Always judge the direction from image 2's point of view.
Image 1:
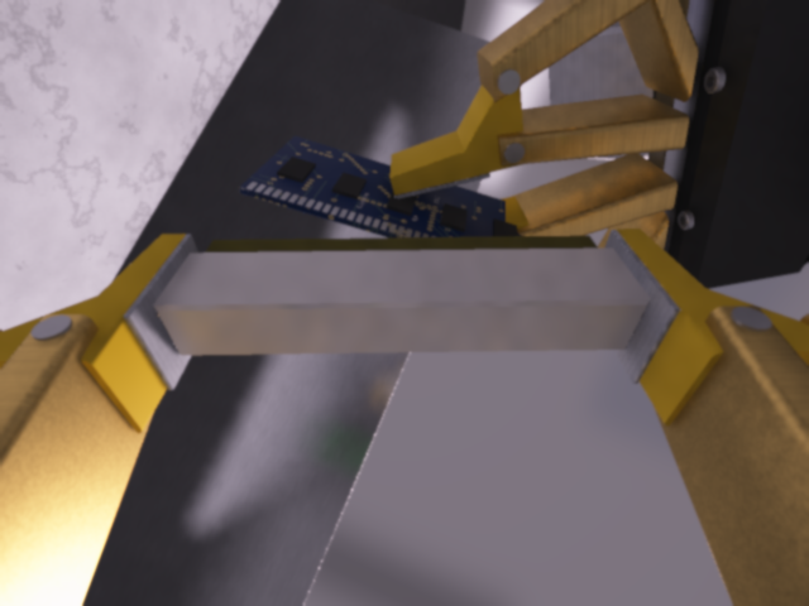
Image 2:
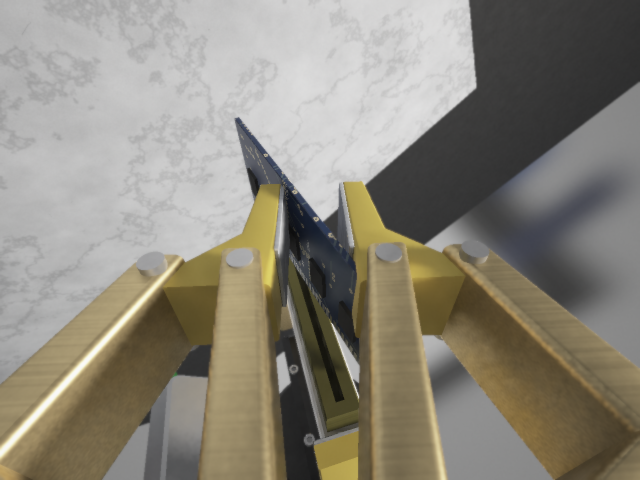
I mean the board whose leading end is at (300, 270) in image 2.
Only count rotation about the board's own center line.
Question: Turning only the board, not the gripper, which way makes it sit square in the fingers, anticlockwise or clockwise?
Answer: Clockwise
